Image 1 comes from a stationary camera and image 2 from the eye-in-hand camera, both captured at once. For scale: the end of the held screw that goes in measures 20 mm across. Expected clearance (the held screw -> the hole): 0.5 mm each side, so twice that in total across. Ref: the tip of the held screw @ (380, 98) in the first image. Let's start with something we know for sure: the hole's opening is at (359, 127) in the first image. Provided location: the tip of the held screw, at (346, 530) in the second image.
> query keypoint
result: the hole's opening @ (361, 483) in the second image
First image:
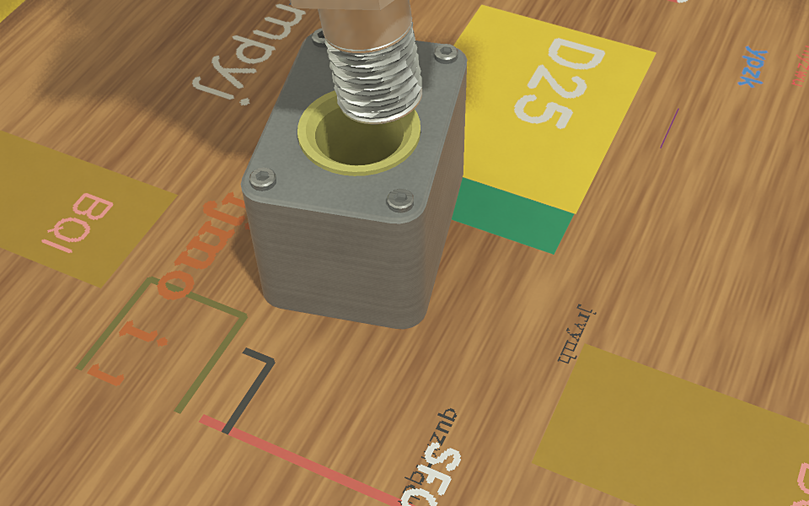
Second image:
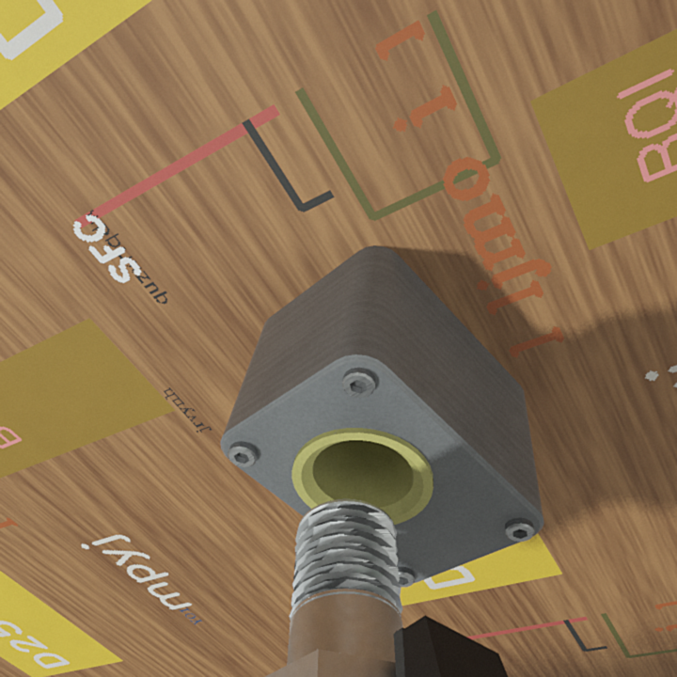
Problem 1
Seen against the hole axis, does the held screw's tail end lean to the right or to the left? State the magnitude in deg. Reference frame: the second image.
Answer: right, 6 deg

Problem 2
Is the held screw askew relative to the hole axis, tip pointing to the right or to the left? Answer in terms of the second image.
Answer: left

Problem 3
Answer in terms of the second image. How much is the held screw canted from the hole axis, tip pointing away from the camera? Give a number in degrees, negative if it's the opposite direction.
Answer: 3

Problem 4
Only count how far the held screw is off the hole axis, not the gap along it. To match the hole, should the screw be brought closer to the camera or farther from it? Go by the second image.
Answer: Closer

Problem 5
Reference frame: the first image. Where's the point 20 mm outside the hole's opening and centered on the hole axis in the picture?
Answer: (354, 61)

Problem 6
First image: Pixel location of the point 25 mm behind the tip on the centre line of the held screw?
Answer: (363, 5)

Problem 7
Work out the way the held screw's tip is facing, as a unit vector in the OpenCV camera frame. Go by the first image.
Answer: [0.13, 0.68, 0.72]

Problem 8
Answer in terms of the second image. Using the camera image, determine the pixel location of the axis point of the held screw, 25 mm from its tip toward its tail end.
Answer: (346, 651)

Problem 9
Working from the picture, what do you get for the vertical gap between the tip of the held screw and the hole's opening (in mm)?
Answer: 7.9 mm

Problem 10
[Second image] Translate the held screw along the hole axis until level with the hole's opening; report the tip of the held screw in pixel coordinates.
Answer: (350, 498)

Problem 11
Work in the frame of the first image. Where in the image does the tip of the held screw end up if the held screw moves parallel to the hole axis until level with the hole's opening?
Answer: (382, 123)

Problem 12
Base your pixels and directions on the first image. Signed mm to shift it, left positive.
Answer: 5.5 mm

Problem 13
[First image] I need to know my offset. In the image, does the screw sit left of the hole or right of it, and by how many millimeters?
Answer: Right of it, 5.5 mm
